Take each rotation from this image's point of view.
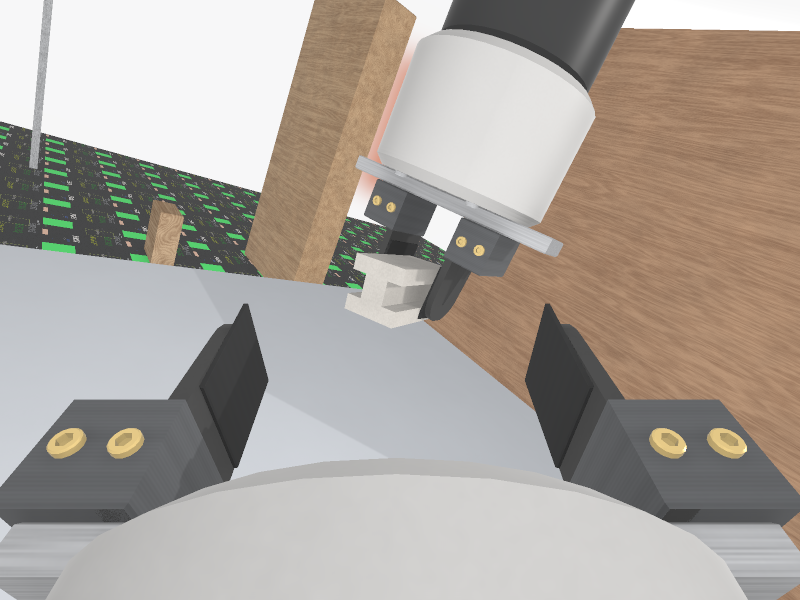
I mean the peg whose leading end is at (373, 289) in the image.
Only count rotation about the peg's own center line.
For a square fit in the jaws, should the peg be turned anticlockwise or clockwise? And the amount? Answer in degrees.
clockwise, 9°

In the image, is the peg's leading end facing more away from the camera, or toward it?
toward
